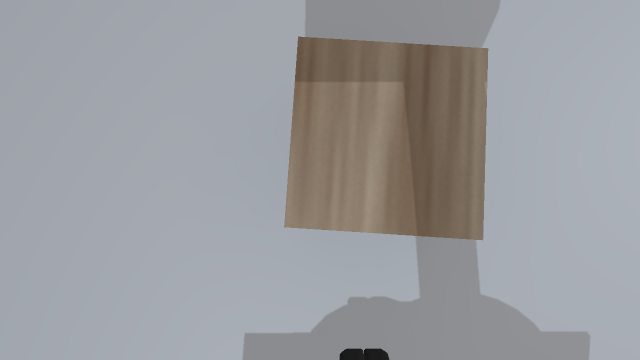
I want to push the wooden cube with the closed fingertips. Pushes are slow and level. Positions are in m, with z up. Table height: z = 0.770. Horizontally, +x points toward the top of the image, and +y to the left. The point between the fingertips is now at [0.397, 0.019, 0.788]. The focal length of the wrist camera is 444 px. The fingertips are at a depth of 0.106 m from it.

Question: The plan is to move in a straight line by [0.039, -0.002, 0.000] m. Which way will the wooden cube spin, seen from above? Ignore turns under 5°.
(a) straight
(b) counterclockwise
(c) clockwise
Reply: a

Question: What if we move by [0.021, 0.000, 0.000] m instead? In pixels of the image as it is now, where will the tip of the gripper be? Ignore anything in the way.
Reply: [362, 263]

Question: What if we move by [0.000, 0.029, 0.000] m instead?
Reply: [242, 353]

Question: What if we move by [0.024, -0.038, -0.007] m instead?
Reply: [506, 250]
